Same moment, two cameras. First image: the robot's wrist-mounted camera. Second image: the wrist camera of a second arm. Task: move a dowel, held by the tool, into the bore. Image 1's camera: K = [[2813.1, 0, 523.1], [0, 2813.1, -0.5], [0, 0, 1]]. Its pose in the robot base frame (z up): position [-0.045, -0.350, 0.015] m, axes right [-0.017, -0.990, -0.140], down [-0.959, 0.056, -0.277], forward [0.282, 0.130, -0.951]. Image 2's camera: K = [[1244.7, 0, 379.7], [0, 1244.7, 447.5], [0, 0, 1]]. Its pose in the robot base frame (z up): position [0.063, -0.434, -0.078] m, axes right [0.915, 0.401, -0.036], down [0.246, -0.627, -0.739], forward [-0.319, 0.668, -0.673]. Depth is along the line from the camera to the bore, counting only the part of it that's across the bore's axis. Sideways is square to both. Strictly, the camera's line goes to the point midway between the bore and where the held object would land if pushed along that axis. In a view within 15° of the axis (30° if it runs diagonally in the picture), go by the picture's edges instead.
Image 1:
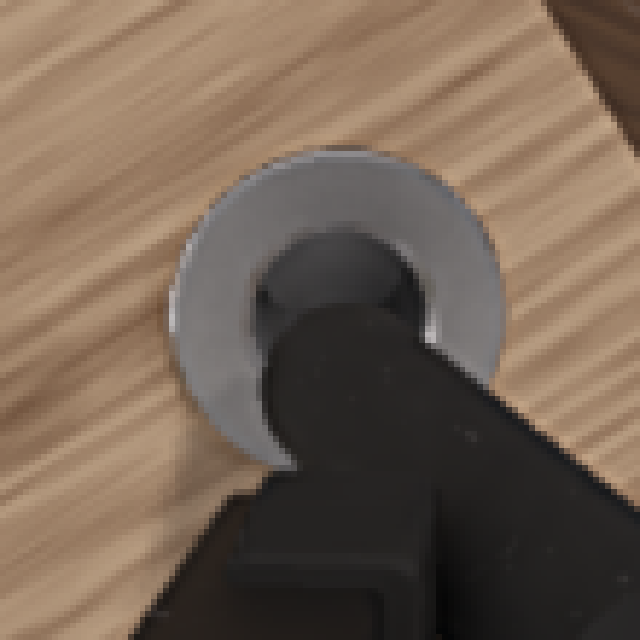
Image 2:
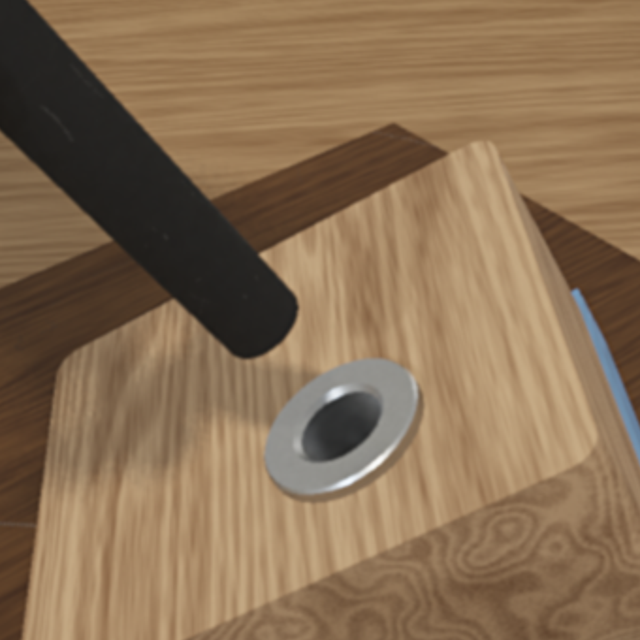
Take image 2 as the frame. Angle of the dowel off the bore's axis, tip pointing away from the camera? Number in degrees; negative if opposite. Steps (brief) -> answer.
If it were straight, the dowel would be seen about 59° from end-on
It's seen about 51° from end-on
Its back end leans 59 - 51 = 8° toward the camera, so its tip points away from the camera
Answer: 8

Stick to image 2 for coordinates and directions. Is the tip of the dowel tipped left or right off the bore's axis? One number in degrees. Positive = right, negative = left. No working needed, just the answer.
5

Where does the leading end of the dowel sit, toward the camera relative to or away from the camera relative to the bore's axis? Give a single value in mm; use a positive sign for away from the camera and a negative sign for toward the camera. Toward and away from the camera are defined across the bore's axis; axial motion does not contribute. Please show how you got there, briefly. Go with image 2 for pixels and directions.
Image 2: tip at (261, 322), bore at (337, 422)
Image 1: tip at (345, 387), bore at (340, 318)
Let g be the gap along the axis, d the offset away from image 2's camera, and s the offset to the right in image 2
s ≈ 0.0 mm
In image 2 it looks 18.1 mm out along the axis: 0.8 g + 0.6 d = 18.1
In image 1 it looks -0.3 mm across the axis (right is positive): -0.73 d - 0.68 s = -0.3
Solving: g = 22.3 mm, d = 0.4 mm
Answer: 0.4
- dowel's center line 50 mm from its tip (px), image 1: (515, 556)
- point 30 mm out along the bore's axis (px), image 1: (352, 410)
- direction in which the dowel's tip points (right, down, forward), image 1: [-0.25, -0.05, 0.97]
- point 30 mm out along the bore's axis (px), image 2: (233, 286)
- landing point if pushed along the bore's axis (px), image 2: (337, 421)
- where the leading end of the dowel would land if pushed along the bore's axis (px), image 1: (336, 321)
